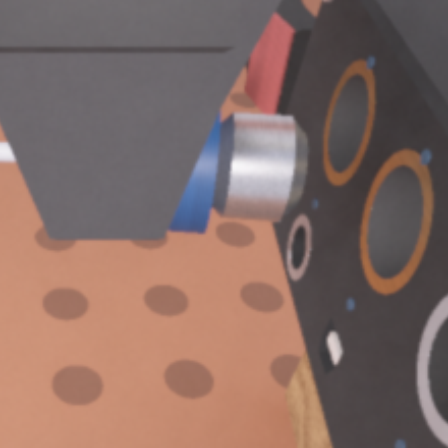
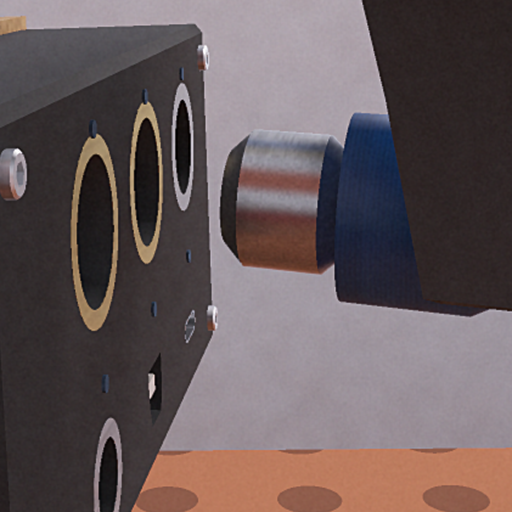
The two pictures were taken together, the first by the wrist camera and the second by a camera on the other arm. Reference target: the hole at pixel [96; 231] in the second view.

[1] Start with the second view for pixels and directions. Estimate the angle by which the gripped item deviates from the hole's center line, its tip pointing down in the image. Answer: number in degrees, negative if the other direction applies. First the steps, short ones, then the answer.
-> Tip at (230, 195)
10 mm back along its center line: (314, 203)
If it were straight, that would be at (315, 195)
The difference has a component of 7.8 px down in the image
At about 8.49 px/mm, that's 7.8 / 8.49 = 0.9 mm
Its rear end leans asin(0.9 / 10) = 5° that way, so its tip points up in the image
Answer: -5

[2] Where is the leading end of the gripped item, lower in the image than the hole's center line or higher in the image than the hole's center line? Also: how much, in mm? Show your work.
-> Tip at (230, 195), hole at (96, 231)
Gap along the axis ≈ 12.5 mm
Pushed straight in, it lands at (128, 195)
Its miss has a component of 35.7 px up in the image
Scale that way ≈ 8.65 px/mm
Offset = 35.7 / 8.65 = 4.1 mm
Answer: higher, 4.1 mm

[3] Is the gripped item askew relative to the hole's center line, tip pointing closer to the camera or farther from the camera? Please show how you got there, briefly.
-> If it were straight, the gripped item would be seen about 82° from end-on
It's seen about 78° from end-on
Its rear end leans 82 - 78 = 4° closer to the camera, so its tip points farther from the camera
Answer: farther

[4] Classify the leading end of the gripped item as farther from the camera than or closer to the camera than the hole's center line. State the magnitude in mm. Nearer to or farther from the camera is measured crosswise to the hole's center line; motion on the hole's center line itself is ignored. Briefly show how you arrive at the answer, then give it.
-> The second view: tip at (230, 195), hole at (96, 231)
The first view: tip at (298, 171), hole at (347, 124)
Let g be the gap along the axis, d the offset away from the second view's camera, and s the offset downward in the second view
s ≈ -4.1 mm
In the second view it looks 16.2 mm out along the axis: 0.97 g + 0.24 d = 16.2
In the first view it looks 7.7 mm across the axis (down is positive): 0.65 d + 0.76 s = 7.7
Solving: g = 12.6 mm, d = 16.6 mm
Answer: farther, 16.6 mm
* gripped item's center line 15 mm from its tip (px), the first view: (204, 164)
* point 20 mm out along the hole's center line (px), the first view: (237, 114)
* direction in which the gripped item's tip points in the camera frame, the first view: [1.00, 0.08, -0.05]
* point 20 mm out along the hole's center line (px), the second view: (280, 232)
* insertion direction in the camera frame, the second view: [-0.97, 0.01, 0.24]
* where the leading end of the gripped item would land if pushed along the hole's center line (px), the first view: (374, 177)

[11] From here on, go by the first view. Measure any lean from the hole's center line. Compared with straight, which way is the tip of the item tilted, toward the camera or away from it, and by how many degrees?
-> Toward the camera, 7°

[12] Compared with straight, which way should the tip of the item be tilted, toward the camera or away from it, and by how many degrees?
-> Away from the camera, 7°

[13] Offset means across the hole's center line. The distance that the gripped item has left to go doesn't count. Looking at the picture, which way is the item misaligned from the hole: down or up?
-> Down

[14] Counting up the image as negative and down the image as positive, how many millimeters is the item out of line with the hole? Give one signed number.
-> +8.2 mm
